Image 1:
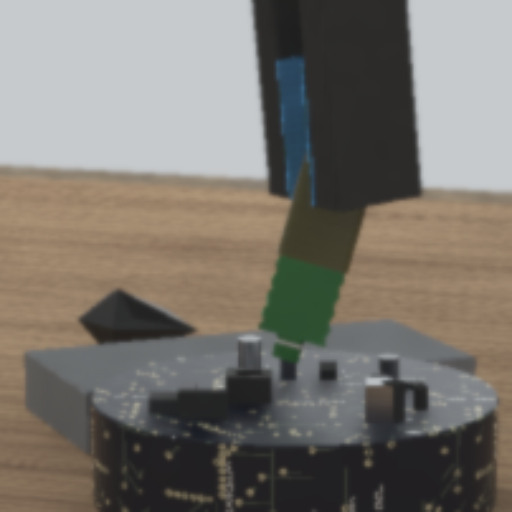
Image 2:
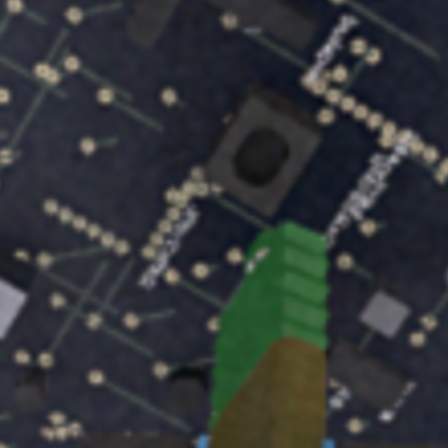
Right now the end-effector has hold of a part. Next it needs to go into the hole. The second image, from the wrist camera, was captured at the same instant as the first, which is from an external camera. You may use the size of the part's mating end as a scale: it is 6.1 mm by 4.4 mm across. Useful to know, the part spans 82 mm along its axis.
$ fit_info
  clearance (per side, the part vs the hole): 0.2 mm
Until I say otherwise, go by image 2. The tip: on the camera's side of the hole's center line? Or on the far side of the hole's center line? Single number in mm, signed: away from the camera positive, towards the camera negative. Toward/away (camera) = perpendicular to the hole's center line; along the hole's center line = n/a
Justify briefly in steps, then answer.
Image 2: tip at (272, 250), hole at (260, 157)
Image 1: tip at (284, 359), hole at (249, 372)
Let g be the gap along the axis, d the offset away from image 2's camera, and s the offset to the right in image 2
s ≈ 2.3 mm
In image 2 it looks 9.3 mm out along the axis: 0.31 g + 0.95 d - 0.02 s = 9.3
In image 1 it looks 2.8 mm out along the axis: 0.97 g + 0.09 d + 0.21 s = 2.8
Solving: g = 1.5 mm, d = 9.3 mm
=> 9.3
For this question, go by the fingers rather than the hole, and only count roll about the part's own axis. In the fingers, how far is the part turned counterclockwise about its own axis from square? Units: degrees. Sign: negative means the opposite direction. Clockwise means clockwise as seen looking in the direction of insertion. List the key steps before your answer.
Across its tip, its midline runs from (252, 242) to (291, 259)
Square in the fingers, that would run from (250, 250) to (293, 251)
So it's rolled about 26° clockwise
=> -26
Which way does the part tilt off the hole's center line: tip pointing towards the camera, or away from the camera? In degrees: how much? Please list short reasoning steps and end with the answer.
If it were straight, the part would be seen about 21° from end-on
It's seen about 39° from end-on
Its back end leans 39 - 21 = 18° away from the camera, so its tip points towards the camera
=> Towards, 18 degrees
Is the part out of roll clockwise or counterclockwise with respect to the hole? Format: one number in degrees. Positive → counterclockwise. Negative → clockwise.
3
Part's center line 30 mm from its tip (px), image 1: (322, 226)
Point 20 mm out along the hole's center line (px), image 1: (249, 281)
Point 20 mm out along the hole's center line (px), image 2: (251, 224)
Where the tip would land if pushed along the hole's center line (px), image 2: (272, 245)
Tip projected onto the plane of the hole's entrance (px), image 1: (284, 366)
